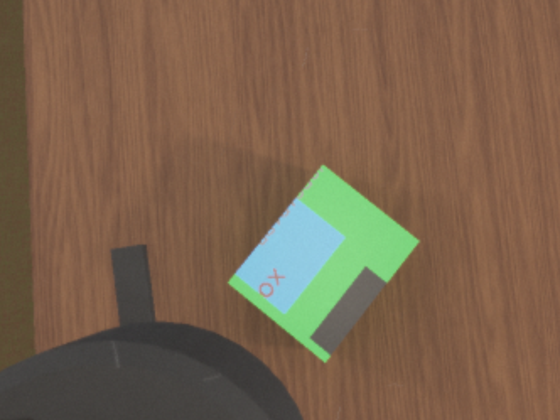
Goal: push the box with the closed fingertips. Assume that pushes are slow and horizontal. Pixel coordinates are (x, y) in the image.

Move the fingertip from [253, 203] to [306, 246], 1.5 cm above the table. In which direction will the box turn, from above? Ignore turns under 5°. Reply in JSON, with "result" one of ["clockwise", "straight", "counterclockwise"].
{"result": "straight"}
